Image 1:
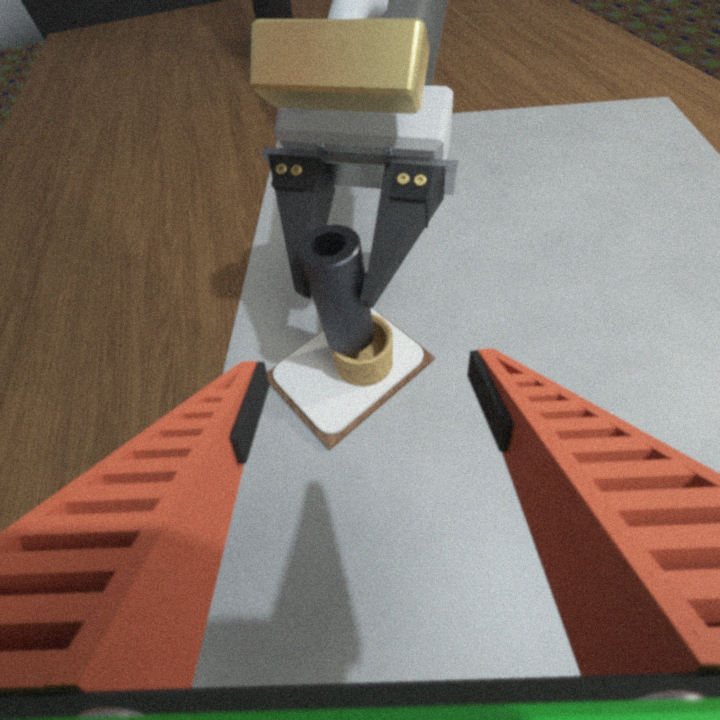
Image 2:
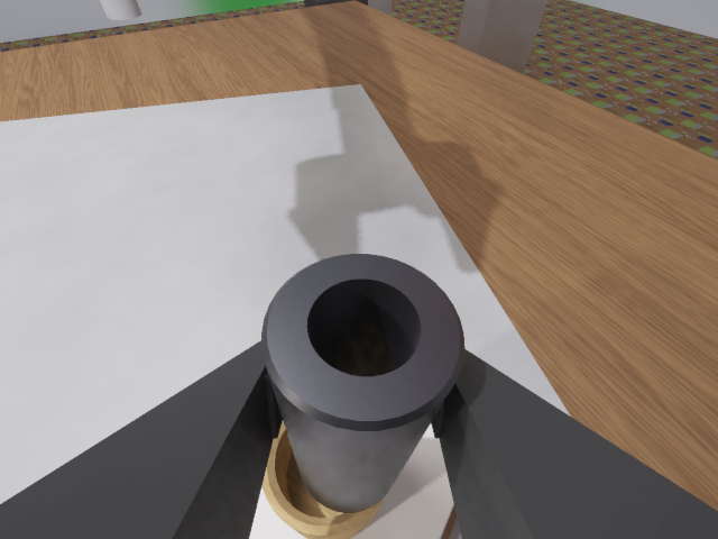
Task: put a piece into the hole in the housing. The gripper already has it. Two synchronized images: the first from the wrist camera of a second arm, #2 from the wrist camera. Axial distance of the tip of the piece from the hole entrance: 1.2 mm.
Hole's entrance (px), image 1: (361, 337)
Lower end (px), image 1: (350, 334)
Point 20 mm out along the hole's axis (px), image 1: (358, 316)
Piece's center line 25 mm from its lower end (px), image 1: (343, 307)
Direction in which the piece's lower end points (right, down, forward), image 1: [0.13, 0.55, 0.83]
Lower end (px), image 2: (349, 451)
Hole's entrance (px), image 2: (326, 453)
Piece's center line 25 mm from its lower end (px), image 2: (352, 423)
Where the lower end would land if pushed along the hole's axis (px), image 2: (349, 453)
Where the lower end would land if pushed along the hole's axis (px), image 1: (350, 335)

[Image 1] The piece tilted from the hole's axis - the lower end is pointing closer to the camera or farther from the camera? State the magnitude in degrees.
1 degree closer

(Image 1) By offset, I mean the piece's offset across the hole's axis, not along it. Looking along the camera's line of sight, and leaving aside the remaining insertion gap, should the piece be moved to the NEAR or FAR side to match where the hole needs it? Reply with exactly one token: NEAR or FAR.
NEAR

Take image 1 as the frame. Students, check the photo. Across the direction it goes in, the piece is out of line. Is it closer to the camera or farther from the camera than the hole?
Farther

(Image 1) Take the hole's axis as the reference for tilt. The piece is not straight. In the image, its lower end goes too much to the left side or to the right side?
right

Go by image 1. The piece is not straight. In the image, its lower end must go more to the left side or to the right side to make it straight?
left
